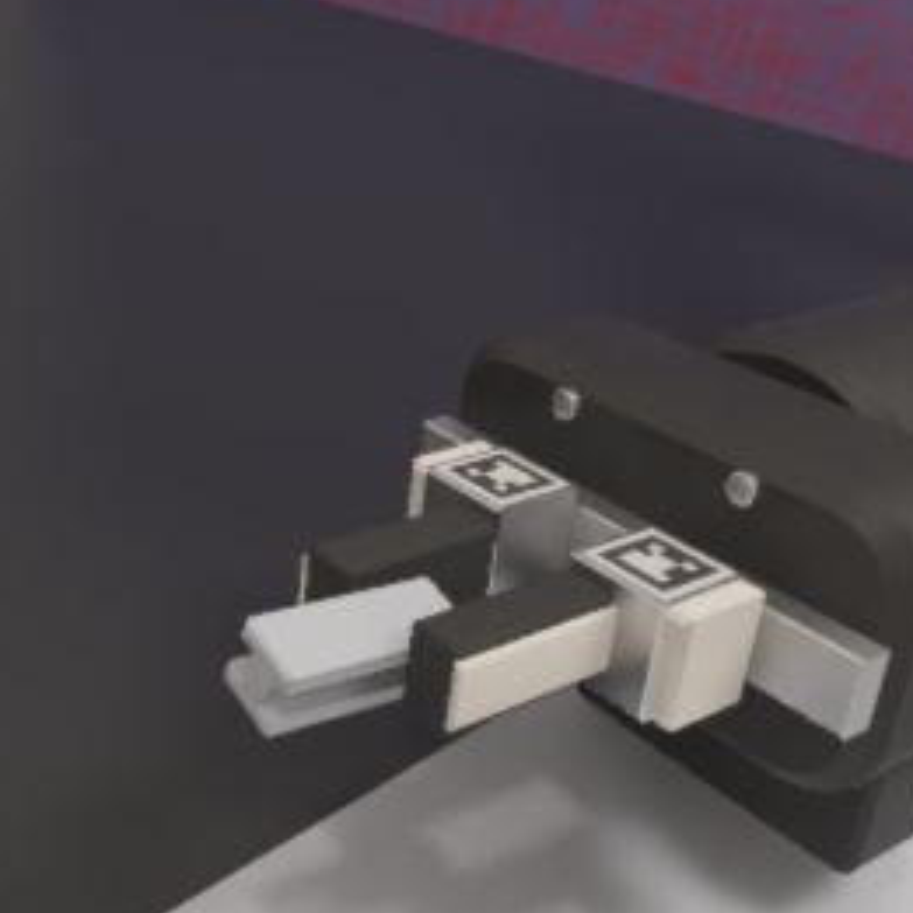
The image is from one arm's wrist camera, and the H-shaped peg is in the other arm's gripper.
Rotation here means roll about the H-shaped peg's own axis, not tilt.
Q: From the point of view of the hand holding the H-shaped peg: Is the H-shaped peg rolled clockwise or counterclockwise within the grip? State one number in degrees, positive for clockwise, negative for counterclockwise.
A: -17
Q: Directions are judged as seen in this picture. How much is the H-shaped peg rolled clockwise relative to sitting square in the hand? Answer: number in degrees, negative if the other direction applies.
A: 17
